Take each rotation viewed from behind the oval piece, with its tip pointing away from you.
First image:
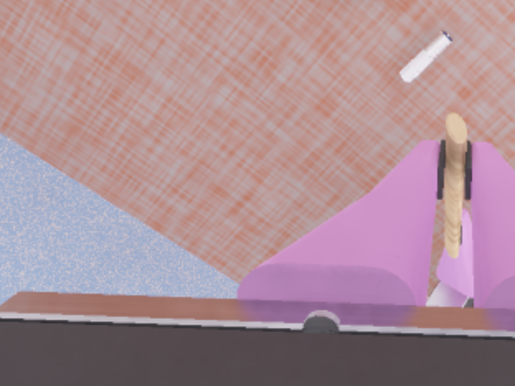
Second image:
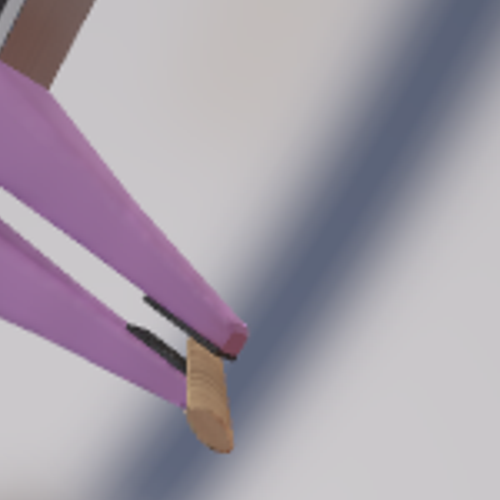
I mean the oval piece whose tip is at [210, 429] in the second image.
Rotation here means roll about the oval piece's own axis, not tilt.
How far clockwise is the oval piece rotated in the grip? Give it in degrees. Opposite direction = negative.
-16.4

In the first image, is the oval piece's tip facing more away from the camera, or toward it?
Away
